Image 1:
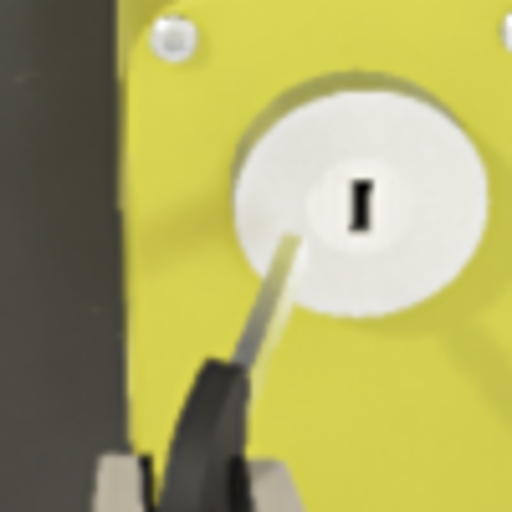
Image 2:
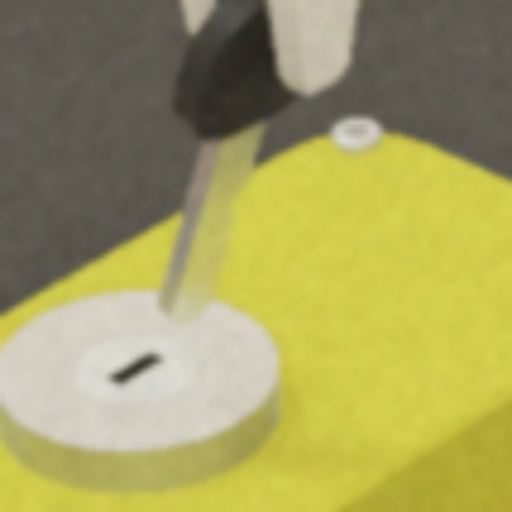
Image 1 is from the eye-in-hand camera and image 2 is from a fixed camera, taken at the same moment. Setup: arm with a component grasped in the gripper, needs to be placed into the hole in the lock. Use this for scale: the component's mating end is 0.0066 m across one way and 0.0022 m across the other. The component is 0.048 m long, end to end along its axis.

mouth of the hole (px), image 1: (360, 206)
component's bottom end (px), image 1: (297, 246)
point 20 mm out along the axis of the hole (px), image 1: (398, 308)
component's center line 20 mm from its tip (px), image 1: (255, 353)
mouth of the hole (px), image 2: (135, 368)
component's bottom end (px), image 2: (181, 319)
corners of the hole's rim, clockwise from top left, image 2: (103, 378), (150, 350), (167, 359), (120, 387)
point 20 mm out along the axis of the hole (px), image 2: (124, 204)
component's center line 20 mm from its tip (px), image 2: (221, 184)
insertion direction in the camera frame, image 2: [0.04, 0.79, 0.61]
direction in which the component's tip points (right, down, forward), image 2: [-0.21, 0.60, 0.77]
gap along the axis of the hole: 10.8 mm
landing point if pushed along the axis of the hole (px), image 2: (186, 407)
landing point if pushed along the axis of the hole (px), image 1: (283, 195)

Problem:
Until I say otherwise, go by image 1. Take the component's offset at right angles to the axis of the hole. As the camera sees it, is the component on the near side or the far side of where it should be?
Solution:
the near side

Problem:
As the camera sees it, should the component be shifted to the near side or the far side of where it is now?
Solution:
the far side

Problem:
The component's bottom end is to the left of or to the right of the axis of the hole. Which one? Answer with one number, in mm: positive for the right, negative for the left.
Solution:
-8.3

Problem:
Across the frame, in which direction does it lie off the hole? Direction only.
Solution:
left

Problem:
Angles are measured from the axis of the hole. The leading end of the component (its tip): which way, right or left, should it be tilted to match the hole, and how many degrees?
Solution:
Left, 19°

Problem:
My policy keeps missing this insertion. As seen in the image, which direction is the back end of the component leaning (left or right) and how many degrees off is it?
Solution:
Left, 19 degrees

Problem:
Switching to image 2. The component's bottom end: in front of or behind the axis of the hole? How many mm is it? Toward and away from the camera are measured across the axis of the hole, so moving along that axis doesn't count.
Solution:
7.8 mm in front
